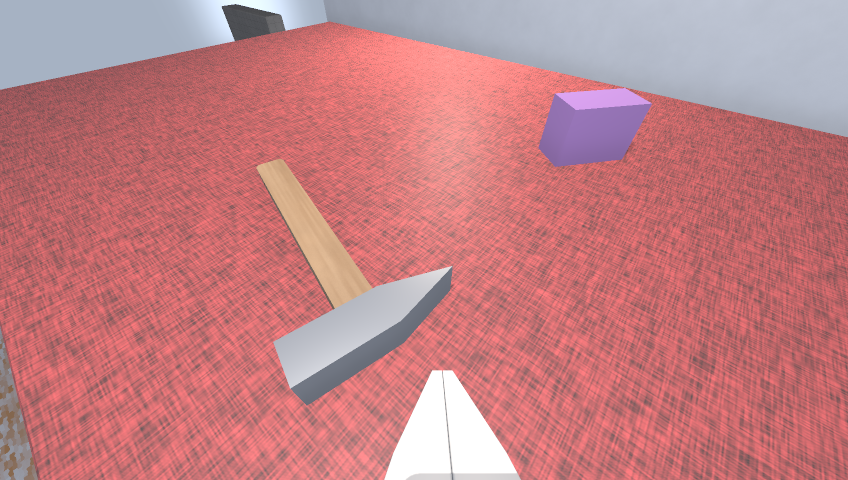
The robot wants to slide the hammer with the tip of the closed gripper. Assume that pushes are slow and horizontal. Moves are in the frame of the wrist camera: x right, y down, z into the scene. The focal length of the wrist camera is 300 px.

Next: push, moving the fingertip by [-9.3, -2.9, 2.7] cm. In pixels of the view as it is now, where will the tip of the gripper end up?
[294, 314]

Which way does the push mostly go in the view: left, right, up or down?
left

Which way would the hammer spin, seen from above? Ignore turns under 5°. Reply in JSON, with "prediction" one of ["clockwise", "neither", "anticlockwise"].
{"prediction": "clockwise"}
